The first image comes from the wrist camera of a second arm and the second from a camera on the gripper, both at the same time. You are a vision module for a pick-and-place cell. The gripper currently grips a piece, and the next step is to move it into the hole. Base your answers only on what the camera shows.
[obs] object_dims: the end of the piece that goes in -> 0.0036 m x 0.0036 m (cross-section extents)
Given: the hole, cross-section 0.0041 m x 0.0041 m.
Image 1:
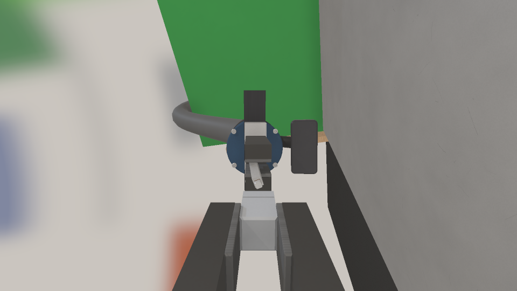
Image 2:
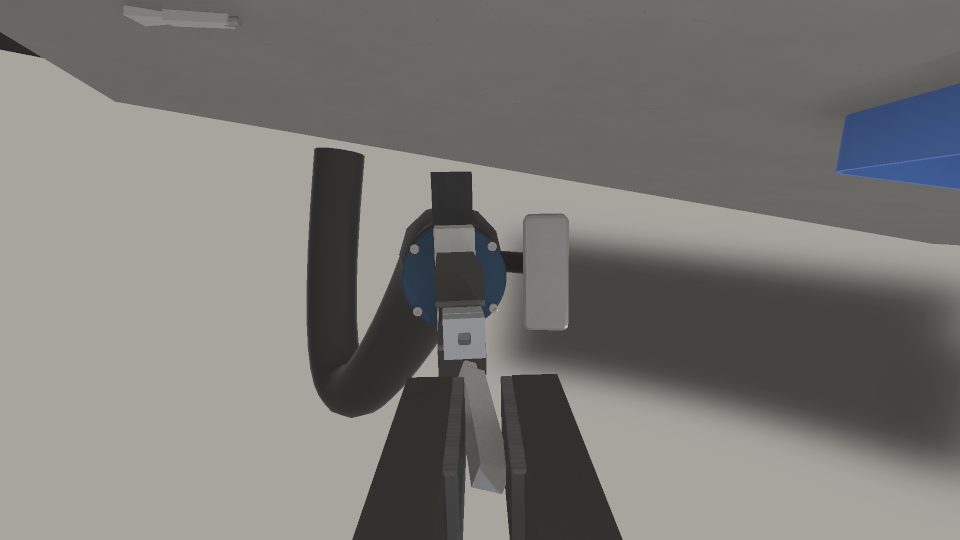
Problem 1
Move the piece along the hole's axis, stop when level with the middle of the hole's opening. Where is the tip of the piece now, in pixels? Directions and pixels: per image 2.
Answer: (464, 338)

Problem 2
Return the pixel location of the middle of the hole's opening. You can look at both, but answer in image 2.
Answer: (464, 339)

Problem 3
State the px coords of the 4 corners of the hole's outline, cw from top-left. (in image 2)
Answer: (457, 333), (470, 332), (471, 344), (458, 345)

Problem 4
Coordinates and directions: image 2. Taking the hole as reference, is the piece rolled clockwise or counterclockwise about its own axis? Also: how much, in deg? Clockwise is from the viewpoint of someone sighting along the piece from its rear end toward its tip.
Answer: 20.7 deg clockwise

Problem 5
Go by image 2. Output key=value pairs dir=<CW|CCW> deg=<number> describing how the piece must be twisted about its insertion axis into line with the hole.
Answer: dir=CCW deg=20.7

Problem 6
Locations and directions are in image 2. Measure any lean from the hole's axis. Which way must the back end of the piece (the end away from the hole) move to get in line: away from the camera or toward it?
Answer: Toward it

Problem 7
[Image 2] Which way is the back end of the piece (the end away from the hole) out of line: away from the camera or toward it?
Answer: Away from the camera

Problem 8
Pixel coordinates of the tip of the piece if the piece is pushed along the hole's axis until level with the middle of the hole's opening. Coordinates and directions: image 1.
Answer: (258, 205)

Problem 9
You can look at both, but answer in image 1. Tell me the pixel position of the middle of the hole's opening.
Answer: (258, 205)

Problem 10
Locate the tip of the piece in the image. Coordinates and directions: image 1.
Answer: (258, 185)

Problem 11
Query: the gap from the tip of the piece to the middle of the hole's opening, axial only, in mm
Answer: 24.2

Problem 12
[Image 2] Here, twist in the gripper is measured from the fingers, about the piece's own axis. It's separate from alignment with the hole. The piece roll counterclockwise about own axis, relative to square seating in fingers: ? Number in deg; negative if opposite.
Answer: -21.1

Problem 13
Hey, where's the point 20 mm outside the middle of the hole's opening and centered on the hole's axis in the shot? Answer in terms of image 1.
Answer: (258, 188)

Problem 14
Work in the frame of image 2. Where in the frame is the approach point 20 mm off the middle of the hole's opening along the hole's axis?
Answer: (467, 361)

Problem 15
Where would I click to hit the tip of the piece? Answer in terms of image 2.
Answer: (468, 367)

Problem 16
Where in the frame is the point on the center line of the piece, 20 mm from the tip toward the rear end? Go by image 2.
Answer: (476, 407)

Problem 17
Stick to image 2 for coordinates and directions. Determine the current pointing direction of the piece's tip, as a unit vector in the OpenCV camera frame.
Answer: [-0.12, -0.25, 0.96]

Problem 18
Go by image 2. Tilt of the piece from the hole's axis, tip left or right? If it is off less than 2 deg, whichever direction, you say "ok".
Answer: ok

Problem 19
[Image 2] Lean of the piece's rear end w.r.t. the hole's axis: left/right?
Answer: Right

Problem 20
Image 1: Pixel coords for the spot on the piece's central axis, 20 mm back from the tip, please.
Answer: (255, 172)
